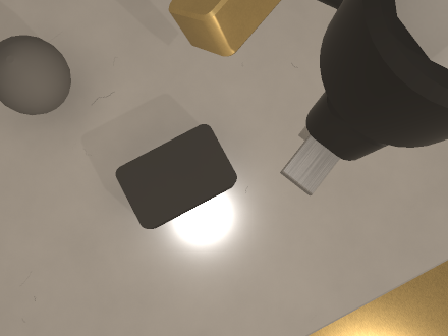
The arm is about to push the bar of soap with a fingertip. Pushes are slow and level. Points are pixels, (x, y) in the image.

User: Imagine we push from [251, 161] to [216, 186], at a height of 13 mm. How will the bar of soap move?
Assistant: It slides, and turns clockwise by about 15° (seen from above).
